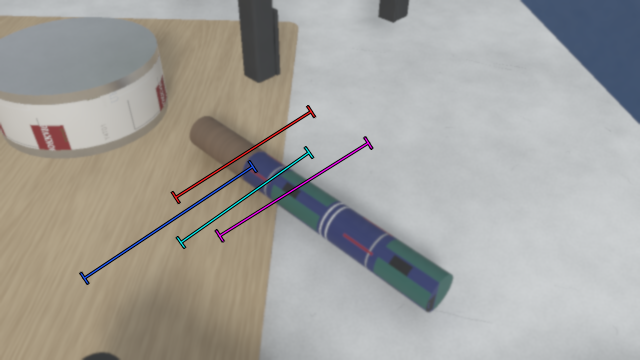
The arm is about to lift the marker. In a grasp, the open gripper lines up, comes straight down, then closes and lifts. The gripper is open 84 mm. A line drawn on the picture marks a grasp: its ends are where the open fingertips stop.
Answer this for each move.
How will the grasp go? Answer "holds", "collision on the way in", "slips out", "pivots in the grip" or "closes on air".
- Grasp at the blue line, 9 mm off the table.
collision on the way in
